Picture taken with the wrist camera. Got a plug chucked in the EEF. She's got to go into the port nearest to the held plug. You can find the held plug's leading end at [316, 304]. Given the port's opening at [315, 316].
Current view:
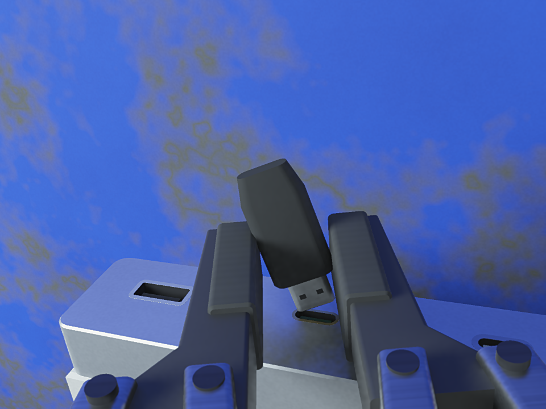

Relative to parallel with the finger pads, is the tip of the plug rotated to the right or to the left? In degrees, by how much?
16° right
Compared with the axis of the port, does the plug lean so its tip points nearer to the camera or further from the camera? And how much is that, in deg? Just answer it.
8° nearer
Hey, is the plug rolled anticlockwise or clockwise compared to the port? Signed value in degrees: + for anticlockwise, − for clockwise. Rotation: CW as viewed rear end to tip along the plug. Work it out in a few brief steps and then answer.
Across its tip, its midline runs from [297, 310] to [335, 298]
Matched to the port, that would run from [298, 306] to [334, 302]
So it's rolled about 21° anticlockwise
Answer: +21
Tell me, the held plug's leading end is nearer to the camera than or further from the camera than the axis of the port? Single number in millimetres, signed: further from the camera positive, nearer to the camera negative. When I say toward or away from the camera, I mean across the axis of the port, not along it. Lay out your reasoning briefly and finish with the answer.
Tip at [316, 304], port at [315, 316]
Gap along the axis ≈ 2.1 mm
Pushed straight in, it lands at [317, 312]
Its miss has a component of 3.9 px further from the camera
Scale that way ≈ 3.09 px/mm
Offset = 3.9 / 3.09 = 1.3 mm
Answer: +1.3
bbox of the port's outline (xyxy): [295, 310, 336, 323]
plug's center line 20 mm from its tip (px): [282, 220]
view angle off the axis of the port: 51°
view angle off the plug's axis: 61°
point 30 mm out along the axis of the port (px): [305, 187]
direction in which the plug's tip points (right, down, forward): [0.36, 0.88, 0.32]
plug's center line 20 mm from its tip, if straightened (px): [310, 221]
